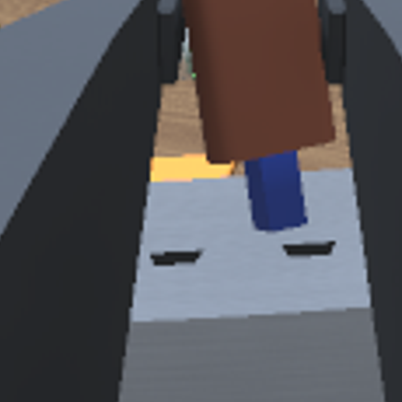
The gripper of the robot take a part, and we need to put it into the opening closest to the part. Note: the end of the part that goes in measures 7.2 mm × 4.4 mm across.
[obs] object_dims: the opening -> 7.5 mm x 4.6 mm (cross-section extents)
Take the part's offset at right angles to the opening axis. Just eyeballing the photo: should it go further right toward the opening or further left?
It should go further right.
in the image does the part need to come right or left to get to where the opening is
right
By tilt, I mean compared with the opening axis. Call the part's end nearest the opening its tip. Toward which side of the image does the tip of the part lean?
Right
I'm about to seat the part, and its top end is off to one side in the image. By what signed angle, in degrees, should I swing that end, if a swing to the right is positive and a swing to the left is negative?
5°
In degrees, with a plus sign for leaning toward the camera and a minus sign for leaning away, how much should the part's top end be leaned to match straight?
+8°
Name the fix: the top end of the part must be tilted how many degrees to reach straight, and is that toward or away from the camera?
8 degrees toward the camera
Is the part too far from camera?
Yes
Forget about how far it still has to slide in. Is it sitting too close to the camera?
No
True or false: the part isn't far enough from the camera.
False
